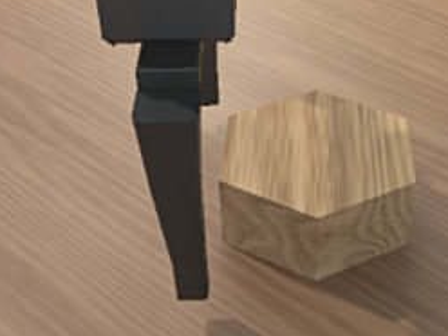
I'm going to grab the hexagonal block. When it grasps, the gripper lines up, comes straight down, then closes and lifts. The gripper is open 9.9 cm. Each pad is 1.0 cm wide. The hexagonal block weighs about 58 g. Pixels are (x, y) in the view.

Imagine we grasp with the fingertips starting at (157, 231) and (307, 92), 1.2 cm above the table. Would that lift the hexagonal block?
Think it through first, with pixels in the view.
Way in: clear.
The fingers overlap it by 1.5 cm from their tips.
They only catch its edge, so the first finger pushes it aside.
Answer: No.
